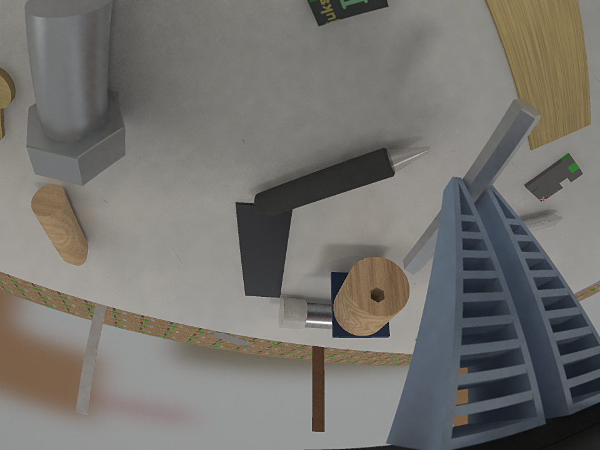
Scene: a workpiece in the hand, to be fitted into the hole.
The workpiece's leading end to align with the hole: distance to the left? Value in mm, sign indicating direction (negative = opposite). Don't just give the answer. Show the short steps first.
Tip at (411, 265), hole at (377, 294)
Gap along the axis ≈ 61.8 mm
Pushed straight in, it lands at (368, 314)
Its miss has a component of 11.0 px to the left
Scale that way ≈ 1.66 px/mm
Offset = 11.0 / 1.66 = 6.6 mm
Answer: -6.6

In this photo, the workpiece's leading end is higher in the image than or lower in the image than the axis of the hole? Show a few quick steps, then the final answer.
Tip at (411, 265), hole at (377, 294)
Gap along the axis ≈ 61.8 mm
Pushed straight in, it lands at (368, 314)
Its miss has a component of 20.2 px toward the bottom of the picture
Scale that way ≈ 1.64 px/mm
Offset = 20.2 / 1.64 = 12.3 mm
Answer: lower

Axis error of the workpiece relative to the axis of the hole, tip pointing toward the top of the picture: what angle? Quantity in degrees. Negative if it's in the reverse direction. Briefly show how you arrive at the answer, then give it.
Tip at (411, 265)
50 mm back along its center line: (476, 182)
If it were straight, that would be at (473, 186)
The difference has a component of 4.9 px toward the top of the picture
At about 2.83 px/mm, that's 4.9 / 2.83 = 1.7 mm
Its back end leans asin(1.7 / 50) = 2° that way, so its tip points toward the bottom of the picture
Answer: -2
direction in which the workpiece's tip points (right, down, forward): [-0.14, 0.58, 0.81]
